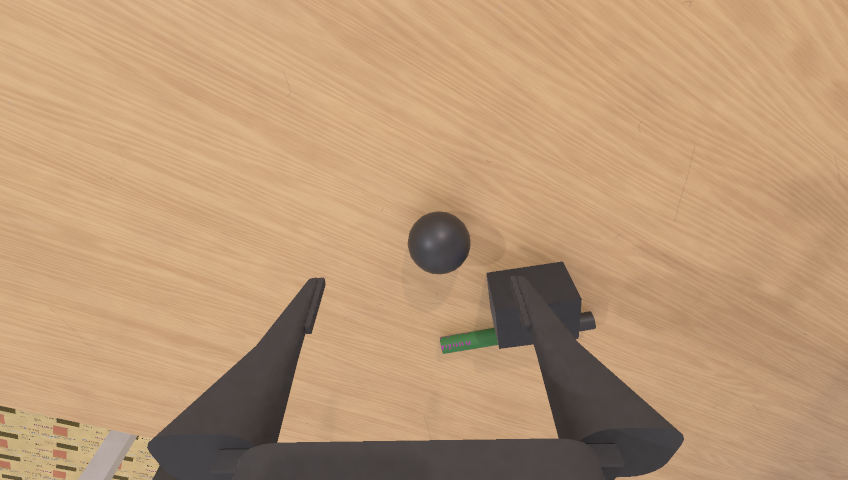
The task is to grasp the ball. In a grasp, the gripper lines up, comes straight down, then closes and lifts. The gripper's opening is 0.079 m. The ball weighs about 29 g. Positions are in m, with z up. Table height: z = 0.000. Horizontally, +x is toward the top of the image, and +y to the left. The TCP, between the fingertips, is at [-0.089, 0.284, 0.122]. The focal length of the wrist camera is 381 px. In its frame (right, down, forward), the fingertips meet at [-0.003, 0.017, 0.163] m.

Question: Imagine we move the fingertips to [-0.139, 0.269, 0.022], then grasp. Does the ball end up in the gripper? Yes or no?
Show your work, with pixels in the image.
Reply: Open fingertips: [382, 240] and [492, 239]
Their height above the table: 0.022 m
Way in: clear.
The fingers overlap it by 0.023 m from their tips.
Width at the pads: 0.044 m
Once gripped, the pads press on it about 10° from head-on.
Weight: about 29 g
Center of mass: [439, 242], 0.002 m horizontally from the middle of where it's gripped
The pads can hold that.
Answer: Yes
